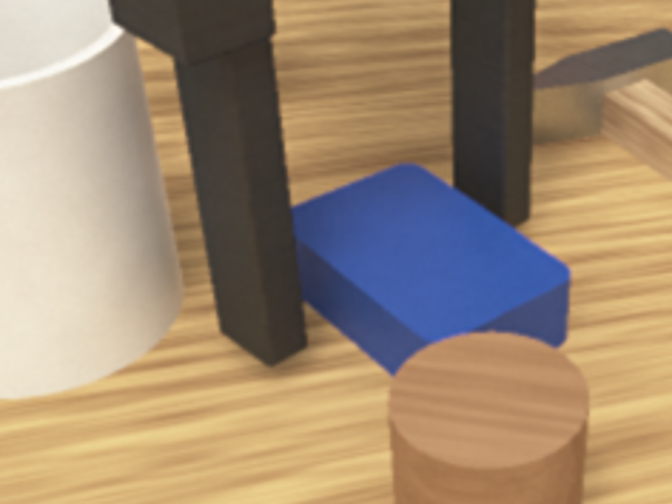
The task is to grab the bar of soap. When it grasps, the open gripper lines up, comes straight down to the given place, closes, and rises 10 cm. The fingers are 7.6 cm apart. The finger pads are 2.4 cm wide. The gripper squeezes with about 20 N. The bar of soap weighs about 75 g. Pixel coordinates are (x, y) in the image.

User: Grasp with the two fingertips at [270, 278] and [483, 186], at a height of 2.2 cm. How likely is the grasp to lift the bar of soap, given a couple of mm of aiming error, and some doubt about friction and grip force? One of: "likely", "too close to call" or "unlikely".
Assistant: too close to call
